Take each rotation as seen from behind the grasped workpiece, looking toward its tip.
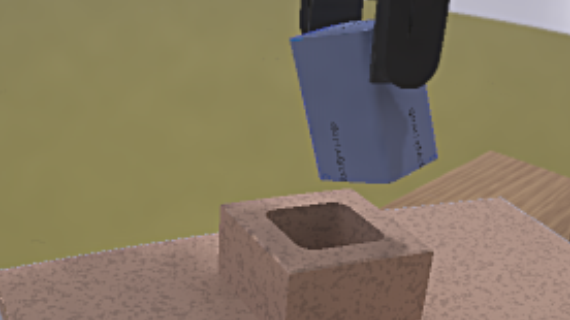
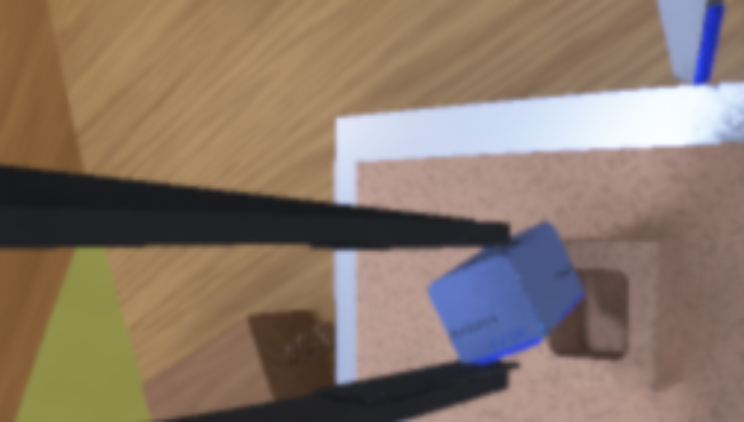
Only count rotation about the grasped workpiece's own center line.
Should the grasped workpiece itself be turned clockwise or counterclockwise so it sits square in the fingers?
Clockwise

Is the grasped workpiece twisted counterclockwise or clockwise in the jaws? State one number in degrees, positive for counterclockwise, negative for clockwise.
22

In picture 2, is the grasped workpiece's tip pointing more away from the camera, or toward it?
Away
